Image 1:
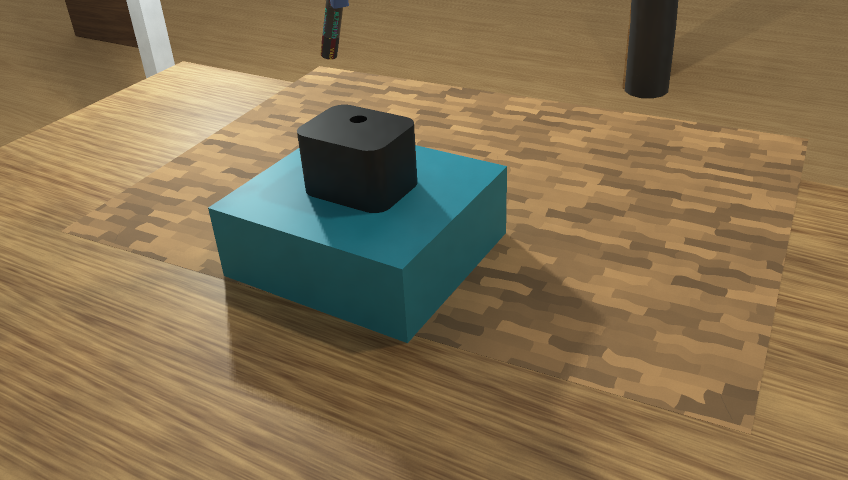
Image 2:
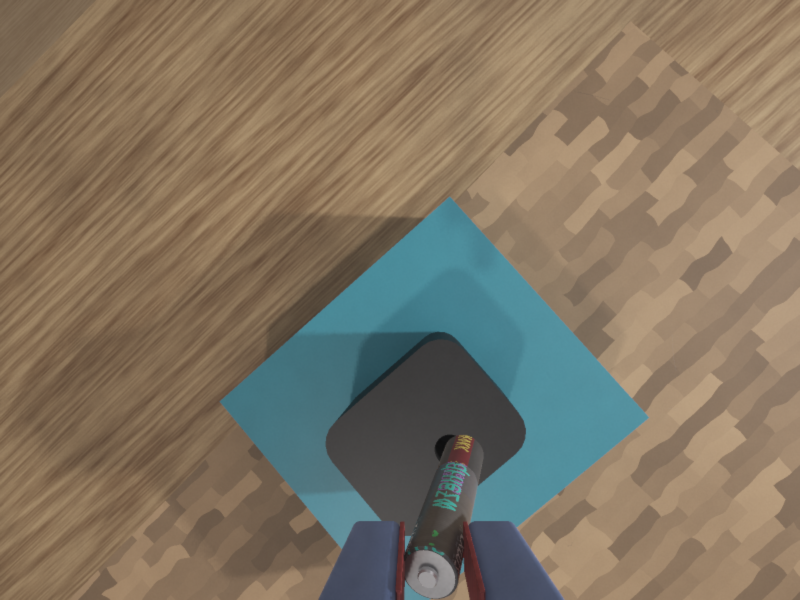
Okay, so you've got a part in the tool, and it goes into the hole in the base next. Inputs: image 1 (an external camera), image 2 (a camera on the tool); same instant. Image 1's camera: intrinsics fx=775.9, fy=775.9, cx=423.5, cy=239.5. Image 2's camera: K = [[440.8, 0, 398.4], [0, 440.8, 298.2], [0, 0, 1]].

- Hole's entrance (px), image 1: [358, 119]
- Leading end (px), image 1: [328, 55]
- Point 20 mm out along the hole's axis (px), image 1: [355, 90]
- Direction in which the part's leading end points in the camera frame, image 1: [-0.18, 0.73, 0.66]
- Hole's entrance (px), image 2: [450, 450]
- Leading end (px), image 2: [464, 452]
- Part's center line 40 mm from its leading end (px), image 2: [433, 558]
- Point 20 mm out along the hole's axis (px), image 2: [452, 470]
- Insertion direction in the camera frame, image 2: [0.08, 0.01, 1.00]
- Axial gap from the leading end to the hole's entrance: 44.7 mm
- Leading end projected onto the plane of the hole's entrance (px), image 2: [456, 411]
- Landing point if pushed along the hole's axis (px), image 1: [336, 121]

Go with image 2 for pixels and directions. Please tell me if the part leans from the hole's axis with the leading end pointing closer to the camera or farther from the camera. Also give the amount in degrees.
Closer, 8.3°

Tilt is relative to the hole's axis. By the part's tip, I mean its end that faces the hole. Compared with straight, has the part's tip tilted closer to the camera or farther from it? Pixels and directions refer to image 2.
Closer to the camera.

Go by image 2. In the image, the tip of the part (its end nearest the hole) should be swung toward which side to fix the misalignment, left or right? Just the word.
left

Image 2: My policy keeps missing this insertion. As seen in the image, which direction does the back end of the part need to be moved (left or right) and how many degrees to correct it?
Right, 13.3 degrees

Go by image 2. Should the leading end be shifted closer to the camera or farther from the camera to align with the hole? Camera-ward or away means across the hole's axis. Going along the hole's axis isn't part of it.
Farther

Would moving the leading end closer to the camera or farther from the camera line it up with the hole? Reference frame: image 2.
Farther

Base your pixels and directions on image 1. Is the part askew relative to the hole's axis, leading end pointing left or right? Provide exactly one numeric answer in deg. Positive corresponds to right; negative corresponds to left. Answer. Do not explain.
-11.9
